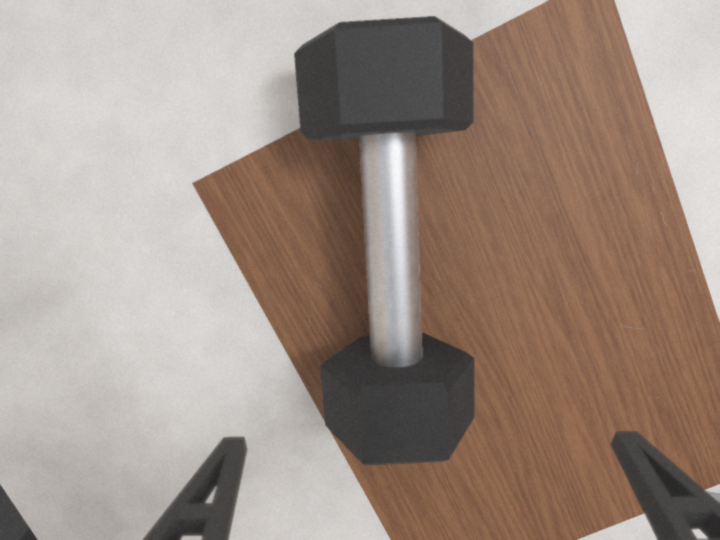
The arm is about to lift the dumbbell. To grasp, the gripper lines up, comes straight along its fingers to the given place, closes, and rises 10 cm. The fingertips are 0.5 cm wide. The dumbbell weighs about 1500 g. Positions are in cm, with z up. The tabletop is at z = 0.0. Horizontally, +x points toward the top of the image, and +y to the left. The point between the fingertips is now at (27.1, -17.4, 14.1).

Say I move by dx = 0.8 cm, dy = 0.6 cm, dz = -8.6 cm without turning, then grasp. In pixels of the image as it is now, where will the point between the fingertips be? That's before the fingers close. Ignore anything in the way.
(385, 299)

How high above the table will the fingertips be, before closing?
5.4 cm

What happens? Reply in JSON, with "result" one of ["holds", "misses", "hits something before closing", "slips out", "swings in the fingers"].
{"result": "misses"}
